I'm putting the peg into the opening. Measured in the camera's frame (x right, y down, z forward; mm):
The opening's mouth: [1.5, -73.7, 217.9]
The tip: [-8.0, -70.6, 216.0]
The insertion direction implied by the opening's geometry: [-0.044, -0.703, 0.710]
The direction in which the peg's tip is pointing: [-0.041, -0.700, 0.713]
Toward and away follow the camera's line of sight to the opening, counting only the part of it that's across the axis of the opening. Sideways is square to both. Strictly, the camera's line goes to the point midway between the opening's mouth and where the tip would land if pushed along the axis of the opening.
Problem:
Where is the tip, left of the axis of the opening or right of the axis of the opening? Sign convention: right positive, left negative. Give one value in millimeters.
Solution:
-10

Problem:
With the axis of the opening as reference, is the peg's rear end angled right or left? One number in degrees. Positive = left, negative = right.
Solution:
0

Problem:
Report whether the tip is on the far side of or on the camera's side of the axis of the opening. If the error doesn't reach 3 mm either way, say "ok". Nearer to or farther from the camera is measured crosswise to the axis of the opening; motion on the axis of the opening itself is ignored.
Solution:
ok
